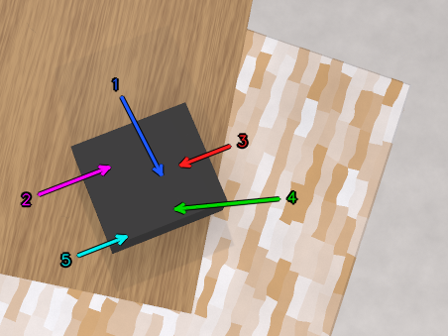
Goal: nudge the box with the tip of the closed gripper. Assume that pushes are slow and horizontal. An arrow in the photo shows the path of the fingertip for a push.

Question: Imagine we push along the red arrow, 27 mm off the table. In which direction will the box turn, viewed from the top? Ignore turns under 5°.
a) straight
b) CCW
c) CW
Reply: a
